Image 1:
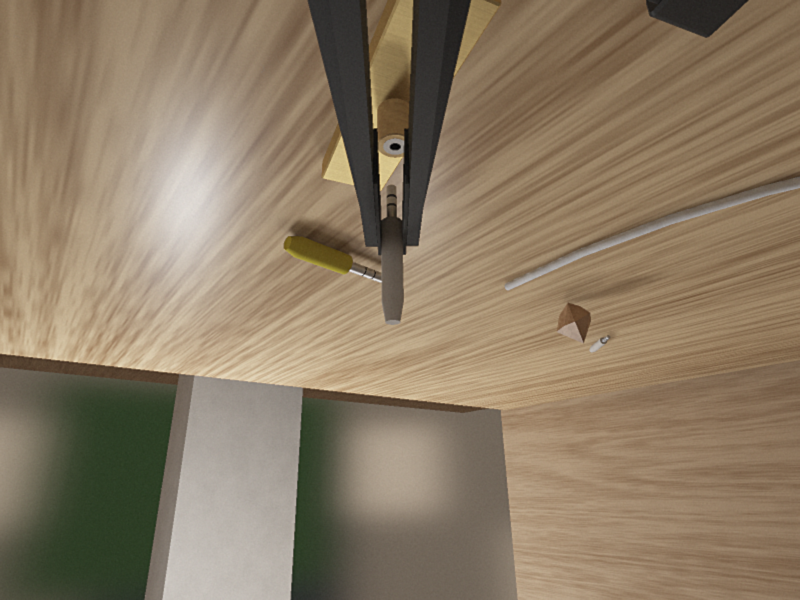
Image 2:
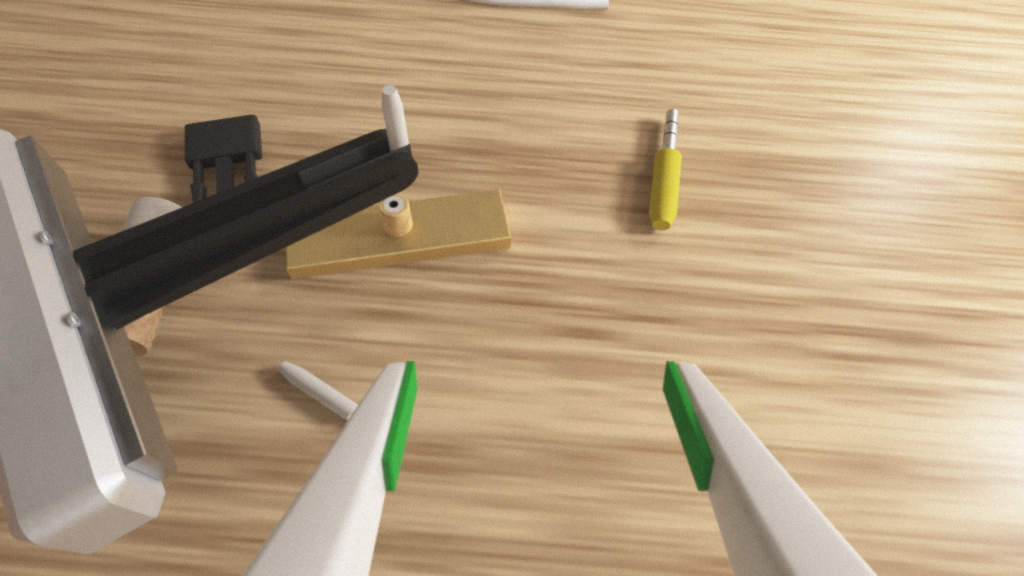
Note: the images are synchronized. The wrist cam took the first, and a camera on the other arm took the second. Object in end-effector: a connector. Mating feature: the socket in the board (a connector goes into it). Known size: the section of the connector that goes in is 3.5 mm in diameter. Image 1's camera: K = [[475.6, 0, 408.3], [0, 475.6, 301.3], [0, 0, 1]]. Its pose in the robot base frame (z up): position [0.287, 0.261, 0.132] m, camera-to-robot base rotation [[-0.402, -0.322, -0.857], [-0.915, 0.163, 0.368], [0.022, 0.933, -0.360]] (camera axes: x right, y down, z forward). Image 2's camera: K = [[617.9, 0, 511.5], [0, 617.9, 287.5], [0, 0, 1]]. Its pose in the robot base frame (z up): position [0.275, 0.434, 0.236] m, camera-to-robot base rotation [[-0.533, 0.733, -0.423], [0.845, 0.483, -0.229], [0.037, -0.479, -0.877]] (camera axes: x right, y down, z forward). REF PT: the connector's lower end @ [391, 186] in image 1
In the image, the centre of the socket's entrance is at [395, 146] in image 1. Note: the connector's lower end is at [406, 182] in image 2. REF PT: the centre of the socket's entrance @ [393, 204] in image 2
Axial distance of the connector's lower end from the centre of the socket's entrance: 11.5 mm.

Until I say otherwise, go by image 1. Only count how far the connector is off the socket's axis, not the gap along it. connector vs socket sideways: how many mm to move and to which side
1 mm, right

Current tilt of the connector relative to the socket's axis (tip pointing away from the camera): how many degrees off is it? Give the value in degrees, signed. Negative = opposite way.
0.0

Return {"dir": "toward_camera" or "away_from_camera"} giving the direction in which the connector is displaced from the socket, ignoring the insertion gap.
{"dir": "away_from_camera"}

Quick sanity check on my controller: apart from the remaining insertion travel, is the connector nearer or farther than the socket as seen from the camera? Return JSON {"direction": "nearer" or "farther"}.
{"direction": "farther"}
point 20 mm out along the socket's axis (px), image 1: [395, 196]
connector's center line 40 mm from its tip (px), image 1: [392, 294]
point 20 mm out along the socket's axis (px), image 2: [386, 173]
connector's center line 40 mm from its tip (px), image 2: [392, 110]
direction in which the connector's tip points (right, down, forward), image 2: [-0.04, 0.48, 0.88]
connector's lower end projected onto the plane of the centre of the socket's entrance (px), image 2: [409, 200]
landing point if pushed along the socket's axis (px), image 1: [391, 159]

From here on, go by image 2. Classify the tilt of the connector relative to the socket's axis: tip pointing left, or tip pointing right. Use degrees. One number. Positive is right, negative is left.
0.0

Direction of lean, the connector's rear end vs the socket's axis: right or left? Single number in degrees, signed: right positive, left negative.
0.0
